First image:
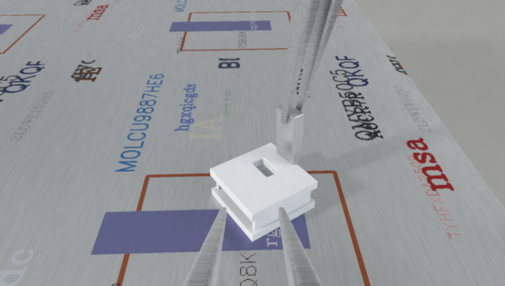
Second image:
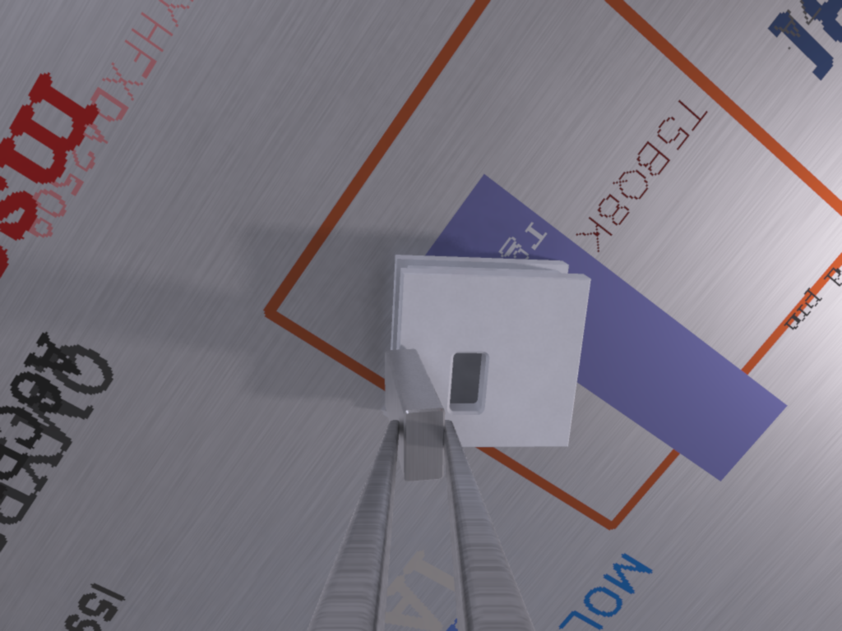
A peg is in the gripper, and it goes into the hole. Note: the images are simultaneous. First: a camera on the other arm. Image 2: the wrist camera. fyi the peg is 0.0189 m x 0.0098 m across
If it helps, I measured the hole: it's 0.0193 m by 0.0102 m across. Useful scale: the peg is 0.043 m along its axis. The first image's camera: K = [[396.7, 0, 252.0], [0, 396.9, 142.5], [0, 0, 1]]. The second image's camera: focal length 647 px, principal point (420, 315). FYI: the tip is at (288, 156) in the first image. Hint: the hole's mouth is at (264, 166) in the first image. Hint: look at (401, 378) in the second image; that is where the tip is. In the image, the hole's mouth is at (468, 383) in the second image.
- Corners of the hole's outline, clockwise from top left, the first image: (252, 162), (262, 157), (278, 171), (267, 176)
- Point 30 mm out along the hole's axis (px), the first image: (265, 134)
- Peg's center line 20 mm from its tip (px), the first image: (289, 135)
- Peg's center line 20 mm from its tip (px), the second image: (410, 406)
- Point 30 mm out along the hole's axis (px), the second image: (489, 427)
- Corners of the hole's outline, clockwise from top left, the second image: (454, 353), (487, 354), (481, 412), (449, 412)
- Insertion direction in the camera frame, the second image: [-0.12, -0.28, 0.95]
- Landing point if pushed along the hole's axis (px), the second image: (400, 376)
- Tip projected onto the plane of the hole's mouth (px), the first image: (288, 158)
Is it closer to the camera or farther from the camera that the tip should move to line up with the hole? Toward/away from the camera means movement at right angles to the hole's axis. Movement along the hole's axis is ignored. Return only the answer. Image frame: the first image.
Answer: Closer
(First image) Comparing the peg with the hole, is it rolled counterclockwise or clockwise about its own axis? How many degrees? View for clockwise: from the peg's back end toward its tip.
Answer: 3.2 degrees counterclockwise
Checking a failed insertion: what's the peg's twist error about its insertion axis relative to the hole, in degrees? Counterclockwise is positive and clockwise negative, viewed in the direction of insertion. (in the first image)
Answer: 3.2°
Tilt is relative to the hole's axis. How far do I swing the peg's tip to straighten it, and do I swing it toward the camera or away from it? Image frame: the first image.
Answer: 1.6°, toward the camera
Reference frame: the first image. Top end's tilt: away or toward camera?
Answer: toward
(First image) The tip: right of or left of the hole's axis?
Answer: Right
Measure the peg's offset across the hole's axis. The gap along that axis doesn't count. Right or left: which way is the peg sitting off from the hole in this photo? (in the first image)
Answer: right
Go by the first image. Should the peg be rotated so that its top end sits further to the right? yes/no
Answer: yes
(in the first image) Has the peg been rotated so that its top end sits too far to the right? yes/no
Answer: no
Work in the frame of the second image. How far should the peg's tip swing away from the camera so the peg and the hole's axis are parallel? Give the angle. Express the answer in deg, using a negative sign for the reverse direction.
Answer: +0.8
